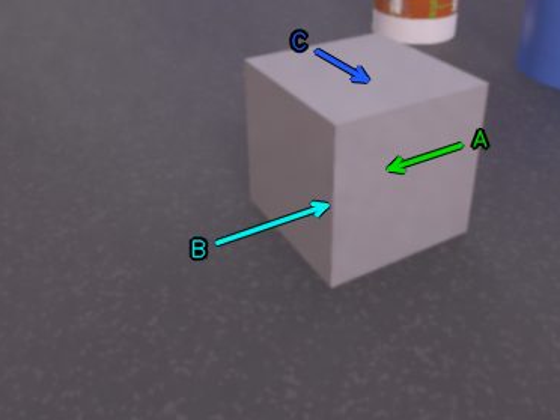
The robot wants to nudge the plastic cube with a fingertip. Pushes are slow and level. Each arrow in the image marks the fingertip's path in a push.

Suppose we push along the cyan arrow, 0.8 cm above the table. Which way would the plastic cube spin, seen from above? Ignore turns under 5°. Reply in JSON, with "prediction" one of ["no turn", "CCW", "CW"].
{"prediction": "no turn"}
